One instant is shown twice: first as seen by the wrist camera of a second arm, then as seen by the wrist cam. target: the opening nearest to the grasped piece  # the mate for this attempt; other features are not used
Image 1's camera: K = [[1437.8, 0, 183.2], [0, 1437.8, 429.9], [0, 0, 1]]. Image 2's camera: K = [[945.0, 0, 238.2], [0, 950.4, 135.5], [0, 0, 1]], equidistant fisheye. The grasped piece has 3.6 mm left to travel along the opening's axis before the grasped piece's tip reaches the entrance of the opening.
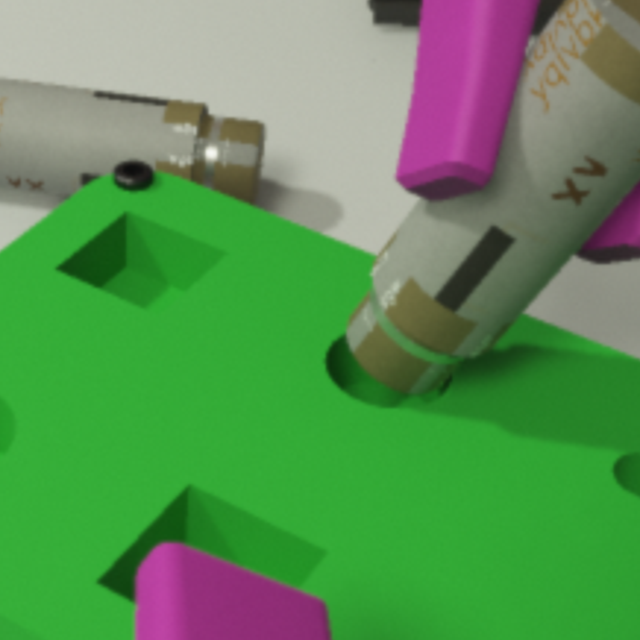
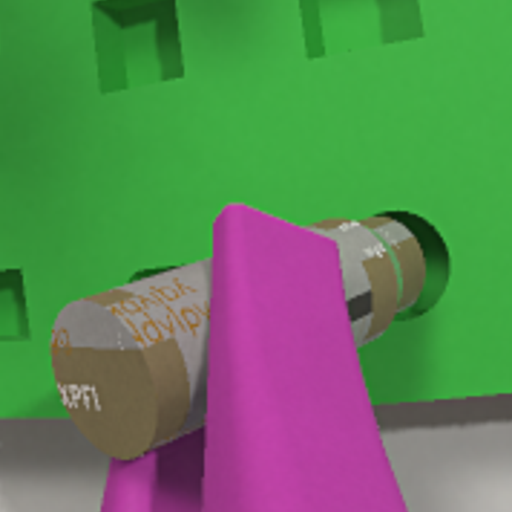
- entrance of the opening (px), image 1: [388, 366]
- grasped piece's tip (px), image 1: [394, 351]
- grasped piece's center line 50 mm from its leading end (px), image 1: [607, 86]
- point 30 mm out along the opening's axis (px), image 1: [419, 191]
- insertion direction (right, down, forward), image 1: [-0.04, 0.73, 0.68]
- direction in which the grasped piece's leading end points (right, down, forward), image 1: [-0.41, 0.59, 0.69]
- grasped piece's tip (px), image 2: [385, 263]
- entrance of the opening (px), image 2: [396, 265]
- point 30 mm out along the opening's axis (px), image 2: [344, 286]
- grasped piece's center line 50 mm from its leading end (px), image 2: [160, 357]
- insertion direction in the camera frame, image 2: [0.39, 0.04, 0.92]
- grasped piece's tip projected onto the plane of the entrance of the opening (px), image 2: [390, 261]
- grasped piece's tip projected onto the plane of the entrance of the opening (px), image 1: [391, 370]

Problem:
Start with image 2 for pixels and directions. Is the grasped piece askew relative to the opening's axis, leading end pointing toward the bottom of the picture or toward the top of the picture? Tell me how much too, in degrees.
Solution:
up, 10°

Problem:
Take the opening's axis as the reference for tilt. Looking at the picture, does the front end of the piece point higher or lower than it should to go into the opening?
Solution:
higher

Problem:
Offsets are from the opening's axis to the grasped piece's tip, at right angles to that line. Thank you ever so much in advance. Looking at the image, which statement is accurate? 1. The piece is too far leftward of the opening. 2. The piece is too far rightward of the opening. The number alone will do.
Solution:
1

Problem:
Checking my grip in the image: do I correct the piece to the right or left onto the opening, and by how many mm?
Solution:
Right, 0.9 mm

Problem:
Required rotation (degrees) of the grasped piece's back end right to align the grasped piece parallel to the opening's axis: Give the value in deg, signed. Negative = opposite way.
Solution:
20

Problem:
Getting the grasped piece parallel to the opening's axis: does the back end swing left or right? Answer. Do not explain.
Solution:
right

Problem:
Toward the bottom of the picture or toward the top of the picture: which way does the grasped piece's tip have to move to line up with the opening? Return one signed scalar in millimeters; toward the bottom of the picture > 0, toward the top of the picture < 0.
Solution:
0.7

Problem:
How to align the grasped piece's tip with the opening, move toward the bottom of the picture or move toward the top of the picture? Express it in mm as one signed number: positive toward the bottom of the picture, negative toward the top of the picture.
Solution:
0.7

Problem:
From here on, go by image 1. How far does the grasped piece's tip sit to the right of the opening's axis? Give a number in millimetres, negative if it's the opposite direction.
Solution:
0.5
